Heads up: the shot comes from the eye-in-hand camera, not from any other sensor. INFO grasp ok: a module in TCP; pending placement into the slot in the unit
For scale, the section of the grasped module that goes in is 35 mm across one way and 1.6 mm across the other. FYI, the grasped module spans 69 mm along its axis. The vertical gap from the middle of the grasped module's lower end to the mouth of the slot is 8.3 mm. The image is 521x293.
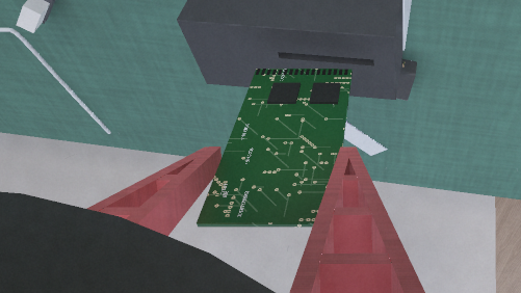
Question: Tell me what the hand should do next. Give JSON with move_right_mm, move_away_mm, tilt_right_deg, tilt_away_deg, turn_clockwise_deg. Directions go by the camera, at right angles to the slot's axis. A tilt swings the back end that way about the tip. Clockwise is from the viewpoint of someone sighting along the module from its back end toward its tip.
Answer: {"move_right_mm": 6.4, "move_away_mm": 0.5, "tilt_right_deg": -2, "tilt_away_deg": 16, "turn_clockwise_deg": 0}
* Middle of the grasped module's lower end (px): (304, 70)
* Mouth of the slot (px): (325, 59)
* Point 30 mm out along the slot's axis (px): (308, 124)
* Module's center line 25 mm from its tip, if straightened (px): (287, 126)
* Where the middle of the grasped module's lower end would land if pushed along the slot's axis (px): (309, 53)
